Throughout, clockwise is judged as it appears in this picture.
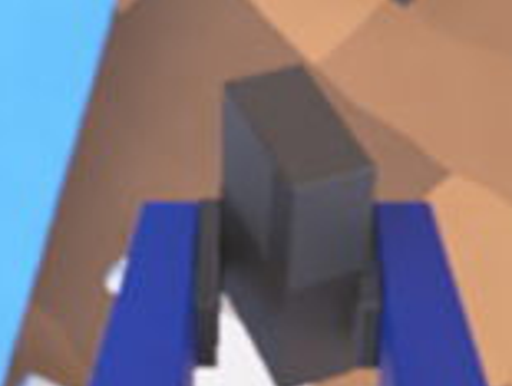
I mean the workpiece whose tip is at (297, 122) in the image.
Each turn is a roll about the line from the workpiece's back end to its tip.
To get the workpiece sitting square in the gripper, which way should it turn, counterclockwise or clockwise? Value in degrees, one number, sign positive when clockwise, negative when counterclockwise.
24
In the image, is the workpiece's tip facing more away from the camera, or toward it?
Toward
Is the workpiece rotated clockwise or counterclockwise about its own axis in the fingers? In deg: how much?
Counterclockwise, 24°
